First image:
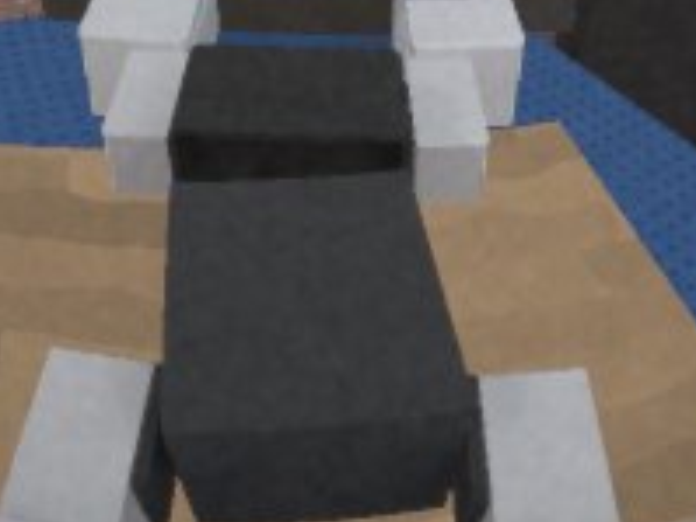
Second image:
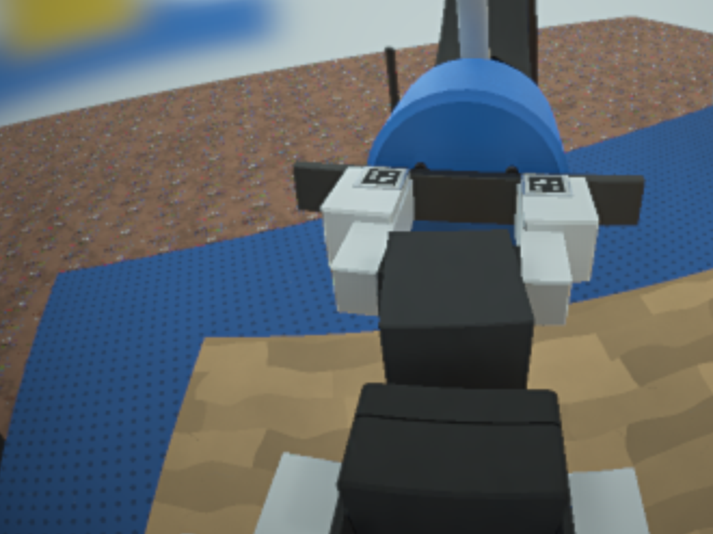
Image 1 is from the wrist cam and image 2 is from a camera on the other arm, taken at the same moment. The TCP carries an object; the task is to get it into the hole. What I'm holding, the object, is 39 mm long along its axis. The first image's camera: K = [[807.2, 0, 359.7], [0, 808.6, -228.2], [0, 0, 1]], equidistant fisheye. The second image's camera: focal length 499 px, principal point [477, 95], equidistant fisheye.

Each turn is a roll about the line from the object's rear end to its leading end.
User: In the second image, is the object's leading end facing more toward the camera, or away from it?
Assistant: toward
